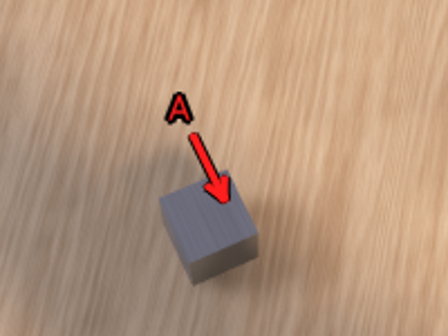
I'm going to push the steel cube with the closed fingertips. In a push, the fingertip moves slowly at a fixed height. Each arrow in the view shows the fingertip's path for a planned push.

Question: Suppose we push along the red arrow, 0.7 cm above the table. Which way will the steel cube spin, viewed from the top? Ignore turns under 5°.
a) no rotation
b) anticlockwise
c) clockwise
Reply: c

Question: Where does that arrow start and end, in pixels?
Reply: From (193, 136) to (224, 198)
